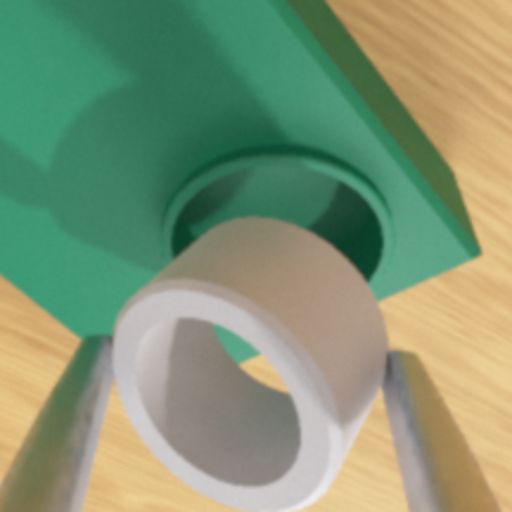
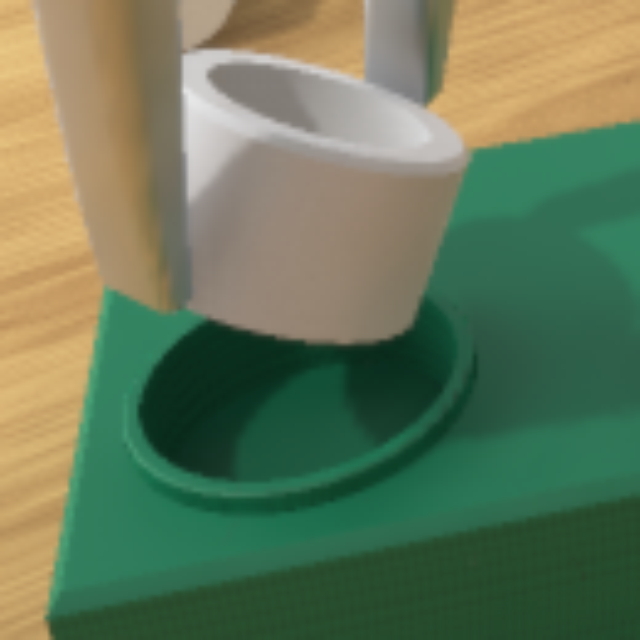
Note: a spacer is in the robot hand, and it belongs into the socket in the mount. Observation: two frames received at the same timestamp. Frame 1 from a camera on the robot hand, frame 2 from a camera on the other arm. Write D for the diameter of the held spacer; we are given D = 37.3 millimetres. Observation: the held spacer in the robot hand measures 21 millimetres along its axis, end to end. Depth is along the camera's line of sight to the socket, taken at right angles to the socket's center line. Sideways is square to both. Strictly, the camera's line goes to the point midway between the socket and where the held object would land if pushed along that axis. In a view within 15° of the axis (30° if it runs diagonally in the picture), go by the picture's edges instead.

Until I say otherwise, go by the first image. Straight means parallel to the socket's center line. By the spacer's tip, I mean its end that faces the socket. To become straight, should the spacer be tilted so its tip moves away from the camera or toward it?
It should be tilted so its tip moves toward the camera.
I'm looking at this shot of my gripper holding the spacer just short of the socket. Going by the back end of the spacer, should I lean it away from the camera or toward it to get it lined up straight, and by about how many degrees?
Away from the camera, 16°
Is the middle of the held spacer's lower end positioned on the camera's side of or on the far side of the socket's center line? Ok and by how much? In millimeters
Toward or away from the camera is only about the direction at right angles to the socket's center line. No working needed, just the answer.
far side, 3 mm
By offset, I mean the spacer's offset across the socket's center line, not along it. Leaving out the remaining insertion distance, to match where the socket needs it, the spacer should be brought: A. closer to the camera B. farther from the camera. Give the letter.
A
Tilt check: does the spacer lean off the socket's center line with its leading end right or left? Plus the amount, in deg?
right, 26°
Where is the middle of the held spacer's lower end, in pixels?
(278, 322)
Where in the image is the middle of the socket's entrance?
(276, 248)
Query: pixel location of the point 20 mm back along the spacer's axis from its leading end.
(218, 397)
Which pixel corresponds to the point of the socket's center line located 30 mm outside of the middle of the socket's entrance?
(282, 399)
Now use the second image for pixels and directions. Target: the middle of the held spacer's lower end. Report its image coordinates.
(262, 272)
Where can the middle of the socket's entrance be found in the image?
(300, 372)
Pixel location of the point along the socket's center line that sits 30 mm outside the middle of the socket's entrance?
(256, 163)
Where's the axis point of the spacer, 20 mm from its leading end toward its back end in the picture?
(316, 115)
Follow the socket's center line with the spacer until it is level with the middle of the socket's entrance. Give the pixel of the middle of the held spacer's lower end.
(283, 367)
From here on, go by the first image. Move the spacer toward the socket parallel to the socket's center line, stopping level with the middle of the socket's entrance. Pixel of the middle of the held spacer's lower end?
(275, 259)
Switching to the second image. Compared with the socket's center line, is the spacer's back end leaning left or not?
no
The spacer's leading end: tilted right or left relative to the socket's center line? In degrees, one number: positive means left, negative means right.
29
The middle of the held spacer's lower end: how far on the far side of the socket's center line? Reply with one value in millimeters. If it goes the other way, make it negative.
2
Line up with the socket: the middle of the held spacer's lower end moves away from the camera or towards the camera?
towards
